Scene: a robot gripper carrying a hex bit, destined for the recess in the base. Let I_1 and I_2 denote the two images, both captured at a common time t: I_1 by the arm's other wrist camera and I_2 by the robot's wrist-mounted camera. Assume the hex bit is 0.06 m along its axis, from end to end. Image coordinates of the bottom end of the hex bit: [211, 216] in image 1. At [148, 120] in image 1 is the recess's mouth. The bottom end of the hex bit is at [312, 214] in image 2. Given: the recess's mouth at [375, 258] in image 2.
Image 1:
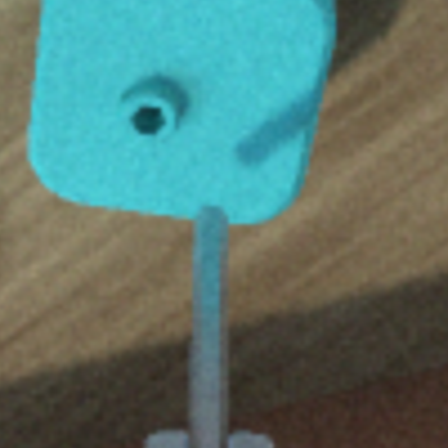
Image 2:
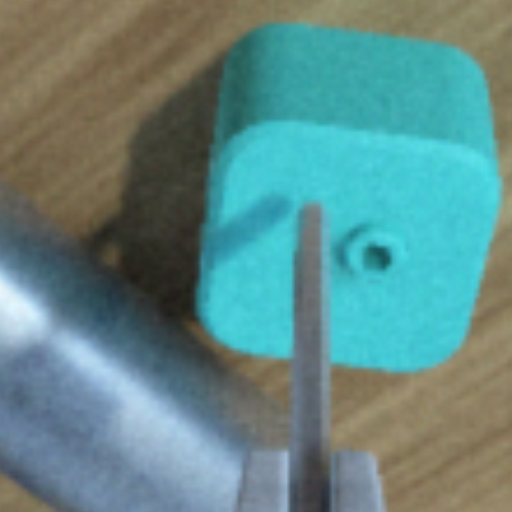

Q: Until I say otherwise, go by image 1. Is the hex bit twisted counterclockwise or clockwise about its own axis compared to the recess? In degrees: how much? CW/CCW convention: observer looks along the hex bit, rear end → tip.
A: Can't tell exactly from this view: probably between 15° clockwise and 20° counterclockwise. I'd look again from closer, or from another side.
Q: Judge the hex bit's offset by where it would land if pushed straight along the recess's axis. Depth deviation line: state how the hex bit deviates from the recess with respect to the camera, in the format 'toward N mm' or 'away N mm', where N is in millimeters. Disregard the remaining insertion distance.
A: away 7.5 mm
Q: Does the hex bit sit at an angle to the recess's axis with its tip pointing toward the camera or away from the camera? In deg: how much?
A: 1° toward
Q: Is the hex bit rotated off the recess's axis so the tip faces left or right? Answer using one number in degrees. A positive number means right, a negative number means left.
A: 0
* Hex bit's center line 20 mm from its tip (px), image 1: [210, 346]
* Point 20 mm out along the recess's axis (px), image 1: [139, 237]
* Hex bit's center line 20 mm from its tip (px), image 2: [311, 348]
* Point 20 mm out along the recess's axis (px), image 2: [380, 394]
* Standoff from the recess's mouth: 4.1 mm
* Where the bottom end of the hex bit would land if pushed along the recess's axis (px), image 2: [312, 188]
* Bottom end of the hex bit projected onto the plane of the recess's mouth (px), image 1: [211, 193]
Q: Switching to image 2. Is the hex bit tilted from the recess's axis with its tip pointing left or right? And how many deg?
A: 0°
